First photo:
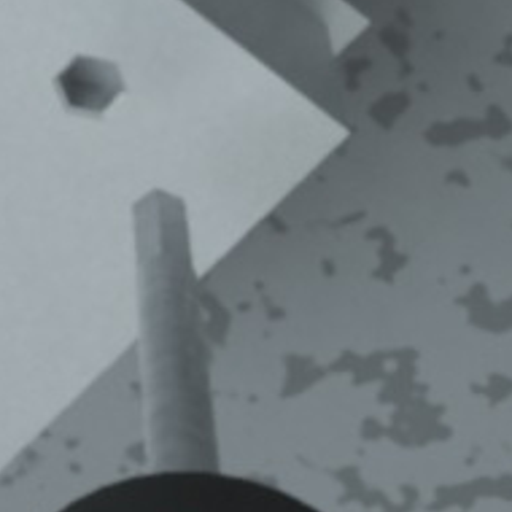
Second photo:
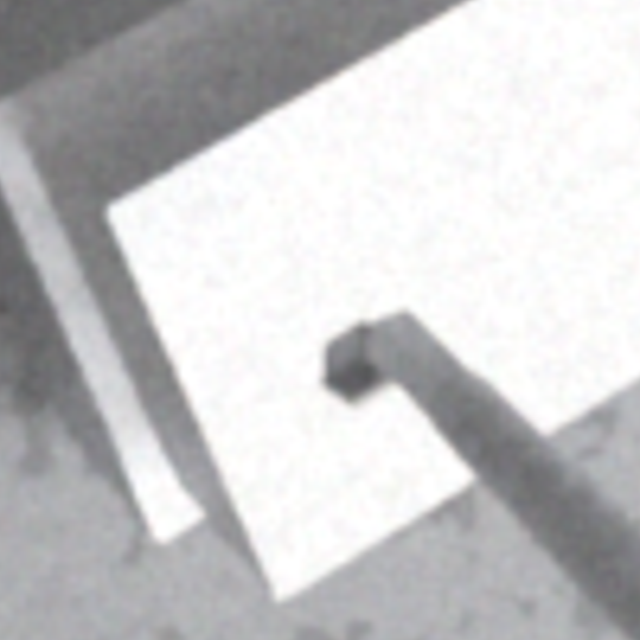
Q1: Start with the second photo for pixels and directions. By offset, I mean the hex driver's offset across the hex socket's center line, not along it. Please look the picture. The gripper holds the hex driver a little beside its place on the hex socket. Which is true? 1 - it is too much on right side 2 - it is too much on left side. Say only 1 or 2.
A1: 2
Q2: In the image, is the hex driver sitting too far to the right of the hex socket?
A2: No
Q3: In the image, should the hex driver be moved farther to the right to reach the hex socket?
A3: Yes
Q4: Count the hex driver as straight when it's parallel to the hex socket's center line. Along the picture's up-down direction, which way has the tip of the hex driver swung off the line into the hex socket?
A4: Upward
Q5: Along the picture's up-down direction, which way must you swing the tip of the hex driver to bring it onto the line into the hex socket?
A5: Downward
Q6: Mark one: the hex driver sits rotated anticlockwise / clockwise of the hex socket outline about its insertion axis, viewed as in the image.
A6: clockwise
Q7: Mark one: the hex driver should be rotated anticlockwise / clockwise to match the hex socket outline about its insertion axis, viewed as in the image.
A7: anticlockwise
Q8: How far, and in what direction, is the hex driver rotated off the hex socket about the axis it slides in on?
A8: 12 degrees clockwise
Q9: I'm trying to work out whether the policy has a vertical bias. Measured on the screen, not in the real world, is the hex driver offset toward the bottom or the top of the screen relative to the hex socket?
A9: Top
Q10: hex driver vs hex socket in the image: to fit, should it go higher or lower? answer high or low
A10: low
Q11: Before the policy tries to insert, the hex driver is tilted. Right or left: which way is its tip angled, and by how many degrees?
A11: Right, 2 degrees
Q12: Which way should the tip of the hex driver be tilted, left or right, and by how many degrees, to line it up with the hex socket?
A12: Left, 2 degrees
